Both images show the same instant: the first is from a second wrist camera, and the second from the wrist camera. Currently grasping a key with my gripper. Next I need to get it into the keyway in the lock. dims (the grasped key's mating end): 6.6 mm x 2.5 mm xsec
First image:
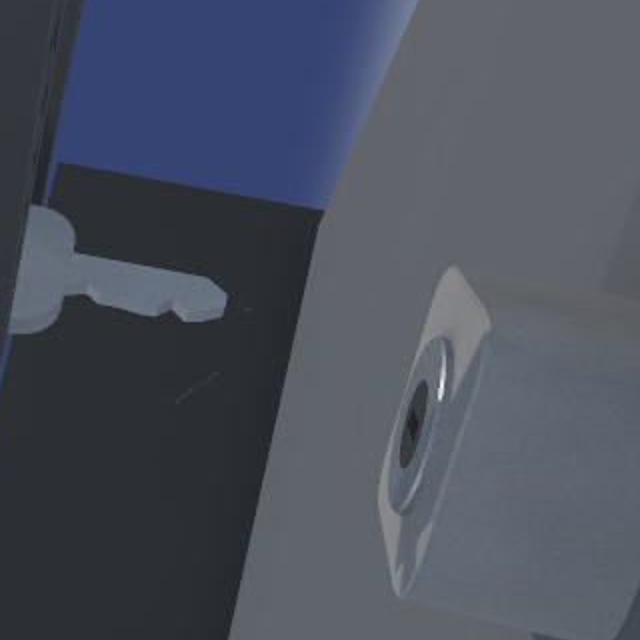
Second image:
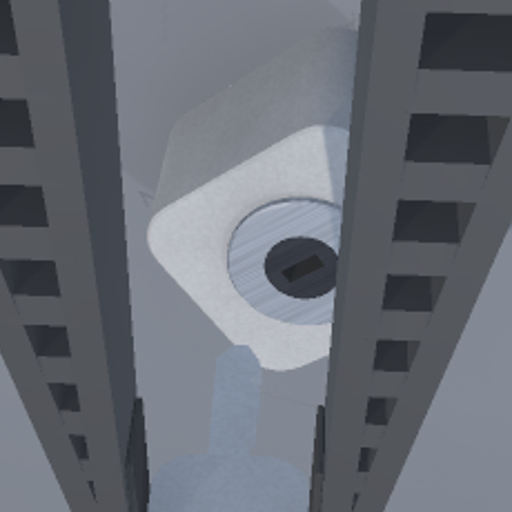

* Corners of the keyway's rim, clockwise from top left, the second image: [280, 271], [315, 253], [325, 265], [290, 282]
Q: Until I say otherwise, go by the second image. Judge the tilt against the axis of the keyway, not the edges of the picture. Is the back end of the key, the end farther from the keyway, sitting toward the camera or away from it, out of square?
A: Toward the camera
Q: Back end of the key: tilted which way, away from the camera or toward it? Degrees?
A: Toward the camera, 4°
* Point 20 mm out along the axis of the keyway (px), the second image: [290, 358]
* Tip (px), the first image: [224, 305]
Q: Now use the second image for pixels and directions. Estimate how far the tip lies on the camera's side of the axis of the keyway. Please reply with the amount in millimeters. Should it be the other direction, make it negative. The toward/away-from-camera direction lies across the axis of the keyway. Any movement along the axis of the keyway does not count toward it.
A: 8
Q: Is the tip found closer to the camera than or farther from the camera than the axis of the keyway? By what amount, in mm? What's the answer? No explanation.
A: Closer, 8 mm
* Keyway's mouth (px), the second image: [302, 268]
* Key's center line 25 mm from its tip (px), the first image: [48, 272]
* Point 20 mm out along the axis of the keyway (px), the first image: [266, 392]
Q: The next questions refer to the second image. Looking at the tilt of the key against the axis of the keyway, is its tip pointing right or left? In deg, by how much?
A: Left, 4°
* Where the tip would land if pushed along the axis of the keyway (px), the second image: [263, 219]
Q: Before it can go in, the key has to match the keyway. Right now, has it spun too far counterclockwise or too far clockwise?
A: clockwise
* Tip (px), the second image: [240, 351]
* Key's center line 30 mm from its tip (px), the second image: [229, 509]
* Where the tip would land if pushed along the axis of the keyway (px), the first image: [437, 349]
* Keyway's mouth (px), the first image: [413, 424]
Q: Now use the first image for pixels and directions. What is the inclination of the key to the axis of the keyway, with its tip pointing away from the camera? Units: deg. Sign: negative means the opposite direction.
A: 6
